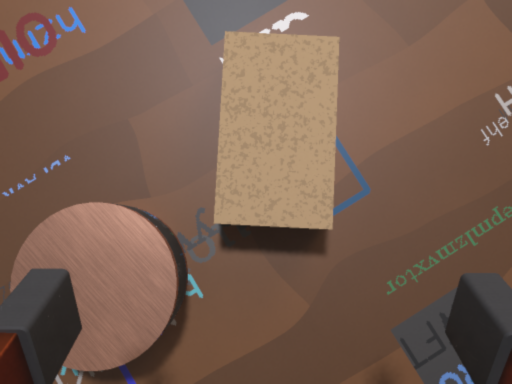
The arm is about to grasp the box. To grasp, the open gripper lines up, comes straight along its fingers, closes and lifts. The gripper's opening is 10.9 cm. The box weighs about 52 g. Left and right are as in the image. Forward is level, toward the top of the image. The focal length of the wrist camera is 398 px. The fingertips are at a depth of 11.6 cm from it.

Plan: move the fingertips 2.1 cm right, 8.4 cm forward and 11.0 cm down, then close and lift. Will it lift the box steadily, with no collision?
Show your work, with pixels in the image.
Open fingertips: (201, 116) and (389, 118)
Their height above the table: 1.4 cm
Way in: clear.
The fingers overlap it by 2.7 cm from their tips.
Width at the pads: 6.1 cm
Once gripped, the pads press on it head-on.
Weight: about 52 g
Center of mass: (276, 135)
The pads can hold that.
Answer: Yes.
